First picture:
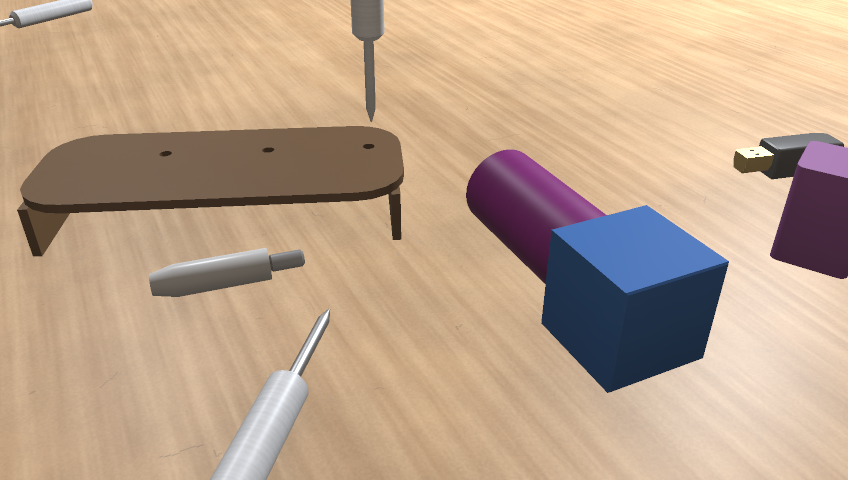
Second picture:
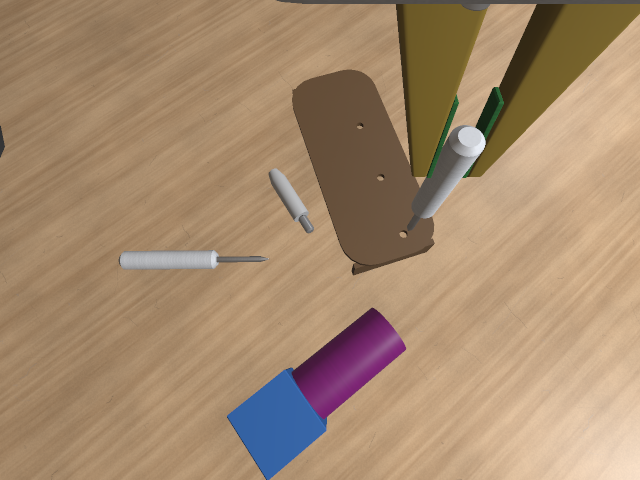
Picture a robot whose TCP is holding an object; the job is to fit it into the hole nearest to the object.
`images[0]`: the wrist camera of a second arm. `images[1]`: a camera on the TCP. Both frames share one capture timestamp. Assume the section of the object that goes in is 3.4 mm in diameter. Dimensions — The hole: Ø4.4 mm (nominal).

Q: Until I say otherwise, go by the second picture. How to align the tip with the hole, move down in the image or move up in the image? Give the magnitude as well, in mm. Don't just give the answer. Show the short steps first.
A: Tip at x=408, y=230, hole at x=403, y=233
Gap along the axis ≈ 9.5 mm
Pushed straight in, it lands at x=404, y=236
Its miss has a component of 2.2 px down in the image
Scale that way ≈ 1.74 px/mm
Offset = 2.2 / 1.74 = 1.3 mm
Answer: 1.3 mm up
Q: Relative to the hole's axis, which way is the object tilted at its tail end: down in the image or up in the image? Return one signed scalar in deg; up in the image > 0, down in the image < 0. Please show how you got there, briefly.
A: Tip at x=408, y=230
50 mm back along its center line: x=435, y=188
If it were straight, that would be at x=435, y=188
The difference has a component of 0.5 px down in the image
At about 2.37 px/mm, that's 0.5 / 2.37 = 0.2 mm
Its tail end leans asin(0.2 / 50) = 0° that way
Answer: 0
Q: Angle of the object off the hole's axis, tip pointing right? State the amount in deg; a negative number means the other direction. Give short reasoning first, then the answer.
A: Tip at x=408, y=230
50 mm back along its center line: x=435, y=188
If it were straight, that would be at x=435, y=188
The difference has a component of 0.3 px right
At about 2.59 px/mm, that's 0.3 / 2.59 = 0.1 mm
Its tail end leans asin(0.1 / 50) = 0° that way
Answer: 0
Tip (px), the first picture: x=371, y=121
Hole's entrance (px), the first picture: x=368, y=146
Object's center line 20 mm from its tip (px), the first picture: x=369, y=67
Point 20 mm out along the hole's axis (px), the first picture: x=366, y=94
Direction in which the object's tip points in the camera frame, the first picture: [-0.01, 0.85, 0.53]
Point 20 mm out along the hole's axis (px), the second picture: x=411, y=221
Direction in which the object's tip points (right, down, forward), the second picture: [0.00, 0.29, 0.96]
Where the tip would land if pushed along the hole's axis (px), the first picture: x=372, y=146
